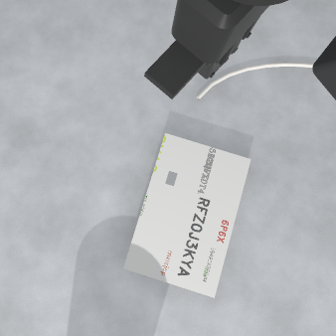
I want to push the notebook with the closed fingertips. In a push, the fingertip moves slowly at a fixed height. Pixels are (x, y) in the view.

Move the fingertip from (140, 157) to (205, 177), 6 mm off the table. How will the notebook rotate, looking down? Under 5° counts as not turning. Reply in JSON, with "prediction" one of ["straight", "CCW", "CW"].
{"prediction": "CW"}
